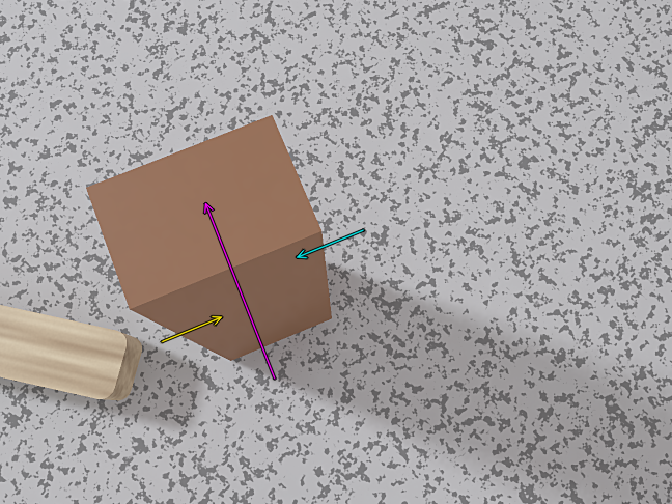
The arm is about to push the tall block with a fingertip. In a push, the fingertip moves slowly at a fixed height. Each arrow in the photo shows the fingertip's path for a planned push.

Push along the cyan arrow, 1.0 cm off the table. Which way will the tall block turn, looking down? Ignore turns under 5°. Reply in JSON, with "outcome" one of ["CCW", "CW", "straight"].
{"outcome": "CCW"}
